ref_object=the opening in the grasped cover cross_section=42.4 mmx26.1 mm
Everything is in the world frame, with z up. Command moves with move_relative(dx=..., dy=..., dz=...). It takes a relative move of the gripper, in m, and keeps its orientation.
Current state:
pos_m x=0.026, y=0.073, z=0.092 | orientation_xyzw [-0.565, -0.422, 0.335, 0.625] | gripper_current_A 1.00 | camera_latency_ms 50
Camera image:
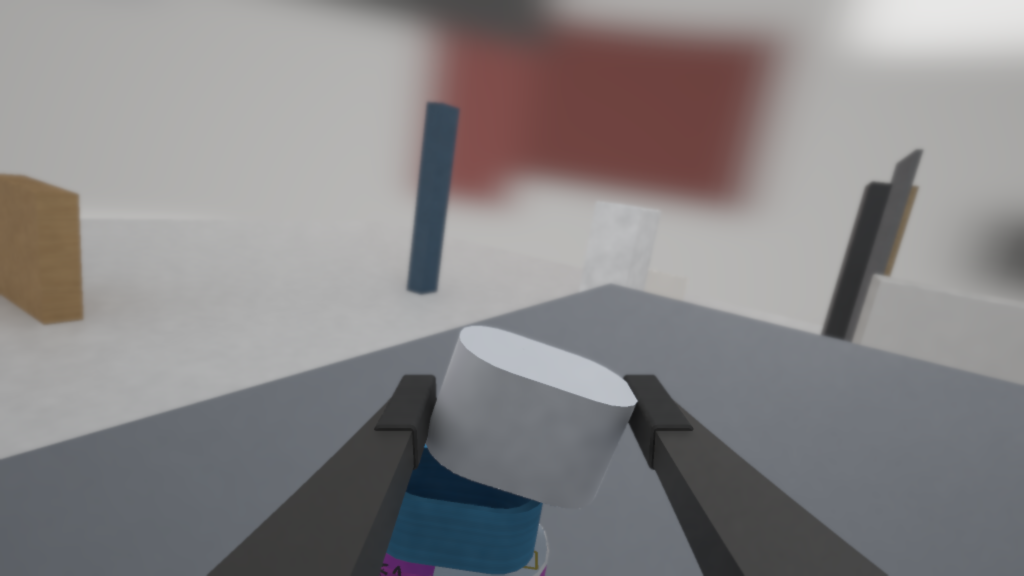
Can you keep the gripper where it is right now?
move_relative(dx=0.000, dy=0.000, dz=0.000)
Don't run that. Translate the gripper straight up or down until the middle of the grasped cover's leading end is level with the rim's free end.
move_relative(dx=0.000, dy=0.000, dz=-0.006)
